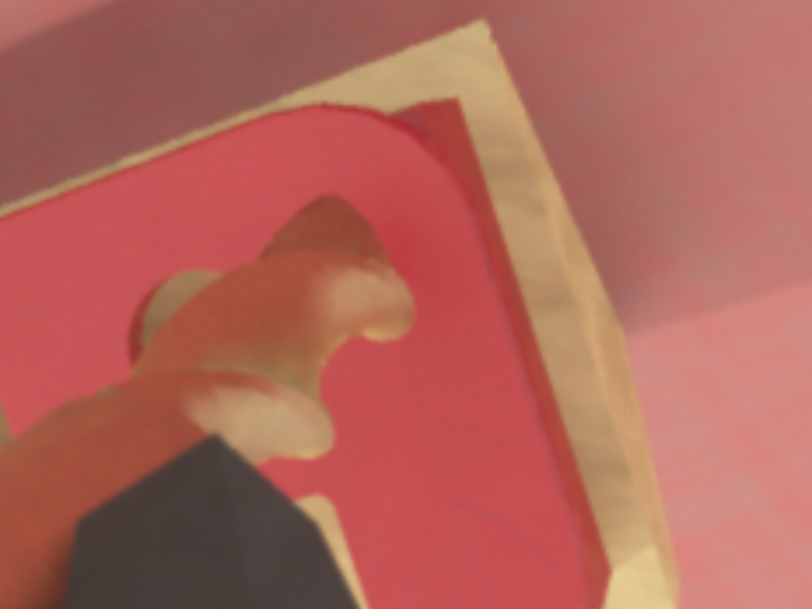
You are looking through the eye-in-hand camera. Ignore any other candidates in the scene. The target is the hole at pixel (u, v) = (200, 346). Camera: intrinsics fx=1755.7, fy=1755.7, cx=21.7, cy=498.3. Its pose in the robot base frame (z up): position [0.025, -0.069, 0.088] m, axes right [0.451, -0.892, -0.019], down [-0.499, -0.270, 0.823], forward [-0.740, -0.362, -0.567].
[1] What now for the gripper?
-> Tilt the gripped object's tail end 5° up in the image, pivoting on its leading end. Shift the gripped object 14.7 mm left and 8.4 mm down in the image. Then slide it straight in.

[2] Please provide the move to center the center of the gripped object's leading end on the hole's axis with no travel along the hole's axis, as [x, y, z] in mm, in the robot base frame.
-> [-15.0, 7.7, 1.8]

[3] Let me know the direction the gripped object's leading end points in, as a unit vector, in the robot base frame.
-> [-0.34, -0.55, -0.76]

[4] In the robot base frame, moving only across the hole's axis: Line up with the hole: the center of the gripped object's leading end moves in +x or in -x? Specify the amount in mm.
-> -x, 15.0 mm
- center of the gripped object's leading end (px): [354, 267]
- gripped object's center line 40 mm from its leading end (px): [233, 399]
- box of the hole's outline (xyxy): [127, 270, 276, 421]
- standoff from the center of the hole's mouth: 8.2 mm
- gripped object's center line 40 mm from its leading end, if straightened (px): [222, 341]
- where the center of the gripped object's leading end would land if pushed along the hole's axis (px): [373, 257]
